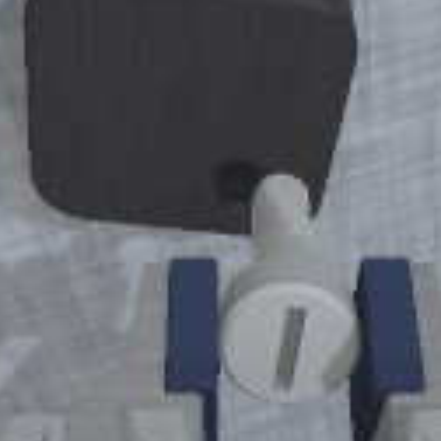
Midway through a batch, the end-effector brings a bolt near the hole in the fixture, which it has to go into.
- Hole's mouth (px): (237, 184)
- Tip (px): (280, 198)
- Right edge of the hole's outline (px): (263, 184)
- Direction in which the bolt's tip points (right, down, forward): [0.03, -0.54, 0.84]
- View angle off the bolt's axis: 23°
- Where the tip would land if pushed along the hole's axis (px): (277, 136)
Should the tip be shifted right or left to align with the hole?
Left
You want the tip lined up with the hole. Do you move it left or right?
Left
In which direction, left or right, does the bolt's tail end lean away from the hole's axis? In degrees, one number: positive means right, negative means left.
0
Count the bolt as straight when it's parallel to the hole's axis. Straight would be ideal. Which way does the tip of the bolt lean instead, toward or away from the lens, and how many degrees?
Away from the lens, 14°
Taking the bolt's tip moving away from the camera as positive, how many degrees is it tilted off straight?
14°
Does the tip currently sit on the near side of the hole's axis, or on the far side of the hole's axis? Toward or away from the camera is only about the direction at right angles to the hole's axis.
Near side
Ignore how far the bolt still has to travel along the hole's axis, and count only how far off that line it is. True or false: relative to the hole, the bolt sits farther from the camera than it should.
False
